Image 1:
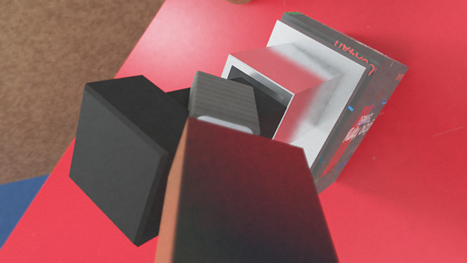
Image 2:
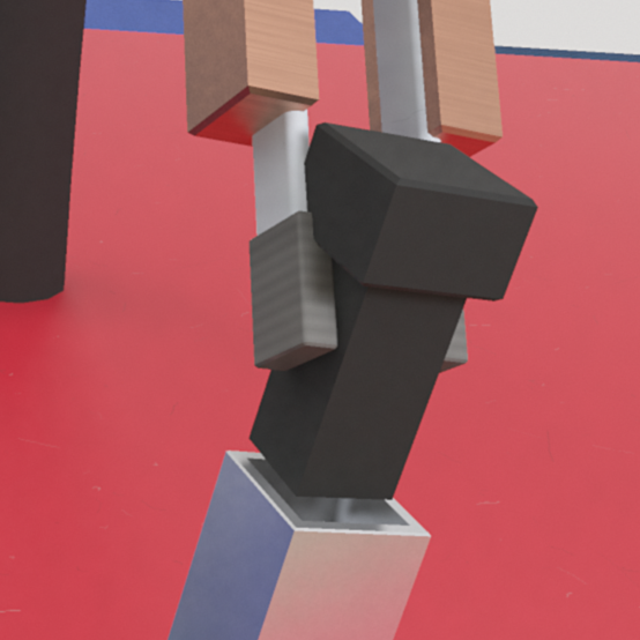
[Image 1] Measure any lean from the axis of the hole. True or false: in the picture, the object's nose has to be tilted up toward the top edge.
True
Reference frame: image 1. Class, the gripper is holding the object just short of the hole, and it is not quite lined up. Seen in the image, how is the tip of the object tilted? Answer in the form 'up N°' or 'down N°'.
down 2.4°
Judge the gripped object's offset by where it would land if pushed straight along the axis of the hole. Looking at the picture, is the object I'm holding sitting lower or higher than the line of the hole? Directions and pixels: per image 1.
lower
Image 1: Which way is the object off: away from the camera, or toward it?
toward
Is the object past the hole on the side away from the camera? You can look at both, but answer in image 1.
No
